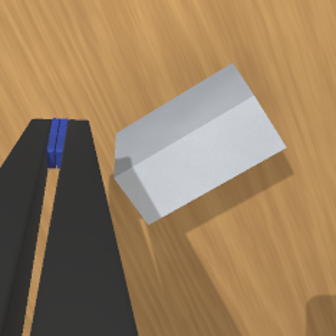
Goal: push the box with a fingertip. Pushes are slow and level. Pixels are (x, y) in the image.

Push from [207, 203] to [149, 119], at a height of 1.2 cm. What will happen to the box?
It slides, and turns clockwise by about 50° (seen from above).
